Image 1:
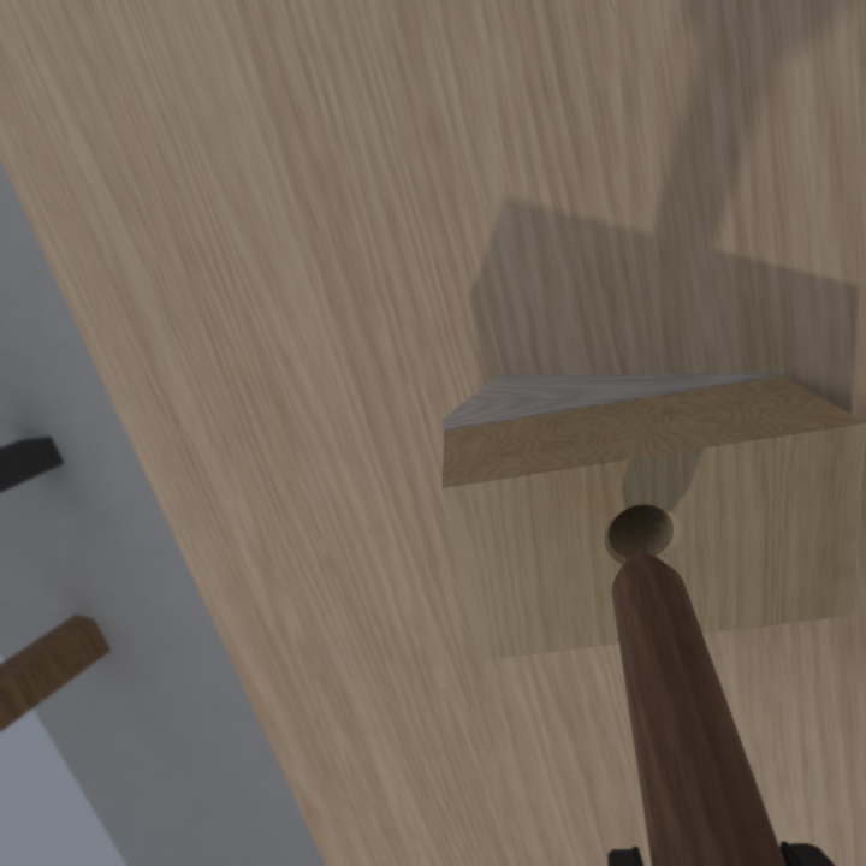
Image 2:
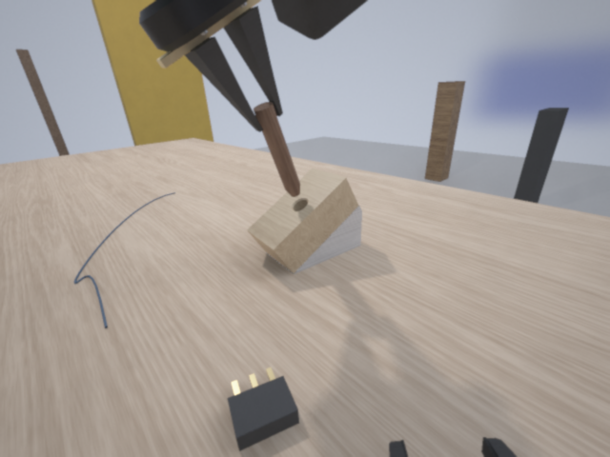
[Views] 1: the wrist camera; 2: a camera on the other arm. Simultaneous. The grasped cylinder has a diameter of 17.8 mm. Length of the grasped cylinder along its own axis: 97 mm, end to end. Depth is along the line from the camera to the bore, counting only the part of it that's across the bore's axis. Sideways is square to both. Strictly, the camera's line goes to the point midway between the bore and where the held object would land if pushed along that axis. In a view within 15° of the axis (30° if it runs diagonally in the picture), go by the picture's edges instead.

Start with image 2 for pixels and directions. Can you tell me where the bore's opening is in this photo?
[299, 204]
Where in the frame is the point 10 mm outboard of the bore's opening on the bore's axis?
[295, 198]
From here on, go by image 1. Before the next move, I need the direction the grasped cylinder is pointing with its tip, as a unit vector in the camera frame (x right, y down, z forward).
[0.21, -0.30, 0.93]
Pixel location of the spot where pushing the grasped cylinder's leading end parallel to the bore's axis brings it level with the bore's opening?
[630, 545]
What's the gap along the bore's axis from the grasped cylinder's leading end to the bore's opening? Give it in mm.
12.2 mm
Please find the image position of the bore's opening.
[642, 536]
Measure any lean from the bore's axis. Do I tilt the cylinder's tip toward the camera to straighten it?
Yes.
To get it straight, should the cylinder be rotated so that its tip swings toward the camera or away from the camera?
Toward the camera
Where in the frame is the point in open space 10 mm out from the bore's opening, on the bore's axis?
[653, 555]
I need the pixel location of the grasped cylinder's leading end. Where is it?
[642, 570]
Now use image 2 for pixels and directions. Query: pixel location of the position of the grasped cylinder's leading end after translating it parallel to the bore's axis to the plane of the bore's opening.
[300, 201]
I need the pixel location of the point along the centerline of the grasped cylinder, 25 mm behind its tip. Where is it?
[288, 174]
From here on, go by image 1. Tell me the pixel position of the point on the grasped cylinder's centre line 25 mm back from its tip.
[656, 626]
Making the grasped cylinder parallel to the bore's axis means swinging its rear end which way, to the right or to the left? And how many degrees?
6.2° right
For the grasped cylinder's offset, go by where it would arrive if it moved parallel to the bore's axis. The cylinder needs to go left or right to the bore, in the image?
Right
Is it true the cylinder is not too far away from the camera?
No
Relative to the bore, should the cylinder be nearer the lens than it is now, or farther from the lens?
Nearer
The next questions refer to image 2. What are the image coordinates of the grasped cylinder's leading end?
[295, 194]
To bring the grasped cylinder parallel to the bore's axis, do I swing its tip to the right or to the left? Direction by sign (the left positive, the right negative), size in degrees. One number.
-9.9
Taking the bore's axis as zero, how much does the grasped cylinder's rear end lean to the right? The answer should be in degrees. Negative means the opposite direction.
+9.9
